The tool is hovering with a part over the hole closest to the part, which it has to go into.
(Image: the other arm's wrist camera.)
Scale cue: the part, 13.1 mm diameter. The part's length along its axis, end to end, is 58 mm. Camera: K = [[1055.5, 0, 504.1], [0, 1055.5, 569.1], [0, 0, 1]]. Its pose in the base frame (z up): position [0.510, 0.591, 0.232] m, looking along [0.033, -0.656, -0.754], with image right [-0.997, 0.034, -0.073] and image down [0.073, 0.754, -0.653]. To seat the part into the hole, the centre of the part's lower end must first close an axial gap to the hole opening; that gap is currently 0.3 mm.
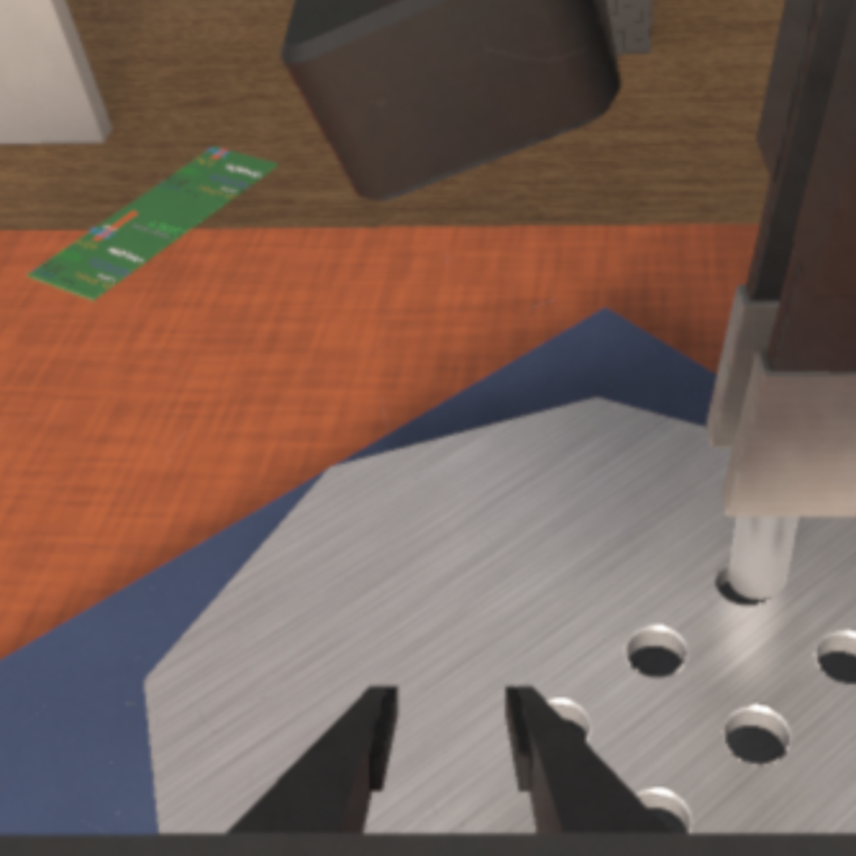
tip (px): (757, 577)
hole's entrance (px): (745, 582)
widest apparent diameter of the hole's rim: 59 px
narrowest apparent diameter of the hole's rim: 43 px
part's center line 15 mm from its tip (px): (764, 533)
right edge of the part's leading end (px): (785, 581)
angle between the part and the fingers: 5°
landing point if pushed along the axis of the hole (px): (757, 578)
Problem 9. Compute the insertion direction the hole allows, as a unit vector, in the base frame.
[0.00, 0.00, -1.00]
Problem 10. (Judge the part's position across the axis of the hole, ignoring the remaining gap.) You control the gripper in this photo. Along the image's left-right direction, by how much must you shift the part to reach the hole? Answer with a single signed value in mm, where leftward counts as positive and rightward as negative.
+2 mm
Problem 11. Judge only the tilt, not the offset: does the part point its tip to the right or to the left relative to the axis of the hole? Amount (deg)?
0°
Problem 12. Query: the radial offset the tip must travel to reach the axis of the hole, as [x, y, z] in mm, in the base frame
[2.8, 1.1, 0.0]
